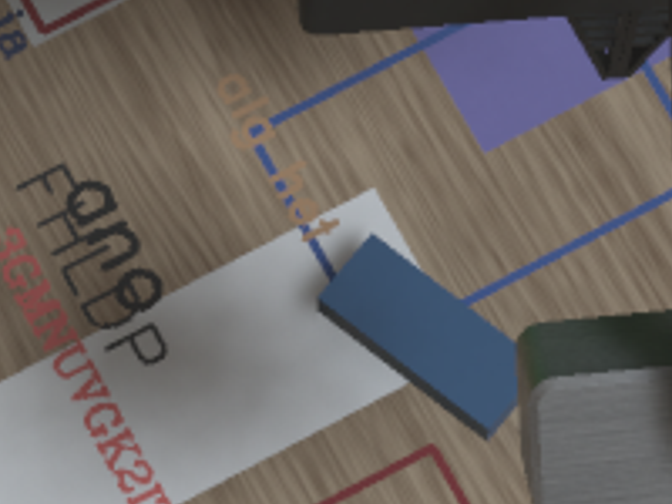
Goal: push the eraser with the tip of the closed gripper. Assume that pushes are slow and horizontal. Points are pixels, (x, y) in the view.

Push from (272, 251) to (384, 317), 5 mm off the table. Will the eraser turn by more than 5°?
No
